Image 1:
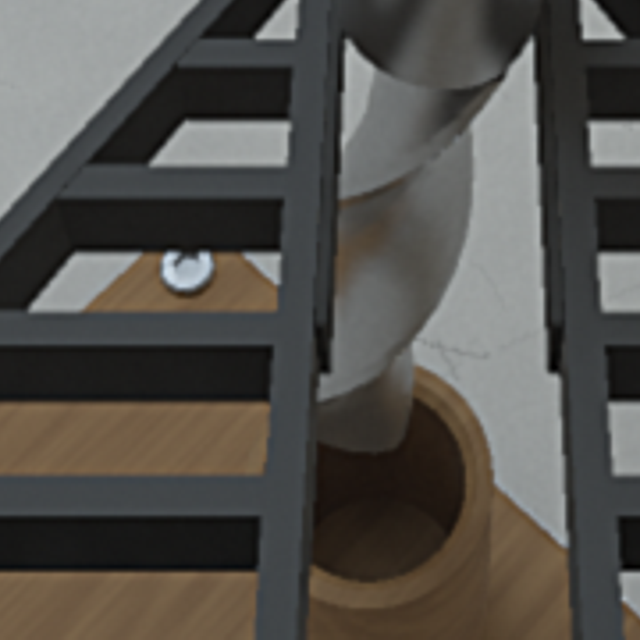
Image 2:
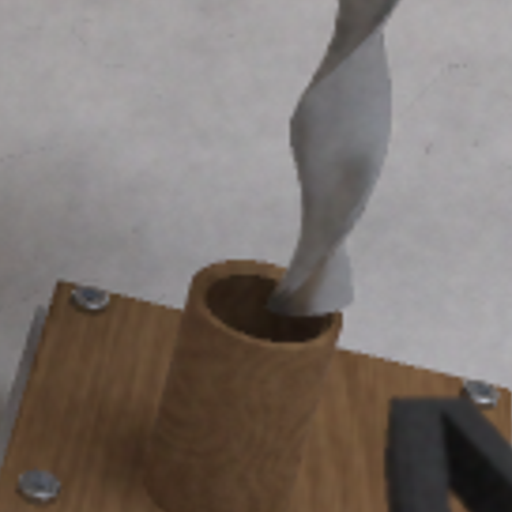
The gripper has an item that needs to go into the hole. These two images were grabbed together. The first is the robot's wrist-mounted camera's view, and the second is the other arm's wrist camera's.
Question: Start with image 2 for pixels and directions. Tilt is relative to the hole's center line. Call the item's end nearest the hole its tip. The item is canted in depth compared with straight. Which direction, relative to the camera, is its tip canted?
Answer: Away from the camera
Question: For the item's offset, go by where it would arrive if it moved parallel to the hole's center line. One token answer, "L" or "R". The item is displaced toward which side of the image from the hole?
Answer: R
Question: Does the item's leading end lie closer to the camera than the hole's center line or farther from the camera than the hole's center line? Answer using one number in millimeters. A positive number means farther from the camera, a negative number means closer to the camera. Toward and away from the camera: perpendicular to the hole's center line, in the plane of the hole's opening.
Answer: -0.7
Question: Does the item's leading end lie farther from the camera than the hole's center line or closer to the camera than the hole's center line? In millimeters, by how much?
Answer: closer, 0.7 mm
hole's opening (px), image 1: (369, 476)
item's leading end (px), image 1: (333, 411)
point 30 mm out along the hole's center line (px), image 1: (358, 304)
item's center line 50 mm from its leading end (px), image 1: (419, 66)
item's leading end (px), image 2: (309, 301)
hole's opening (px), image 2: (266, 303)
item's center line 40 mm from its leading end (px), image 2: (357, 29)
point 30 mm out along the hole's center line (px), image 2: (324, 97)
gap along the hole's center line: 2.4 mm
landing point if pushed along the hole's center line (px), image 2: (304, 317)
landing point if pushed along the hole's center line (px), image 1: (335, 424)
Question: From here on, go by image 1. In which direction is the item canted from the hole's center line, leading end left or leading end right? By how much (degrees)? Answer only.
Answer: left, 8°
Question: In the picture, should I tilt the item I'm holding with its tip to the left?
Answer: No
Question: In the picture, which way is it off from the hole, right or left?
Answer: left
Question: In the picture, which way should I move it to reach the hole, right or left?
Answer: right
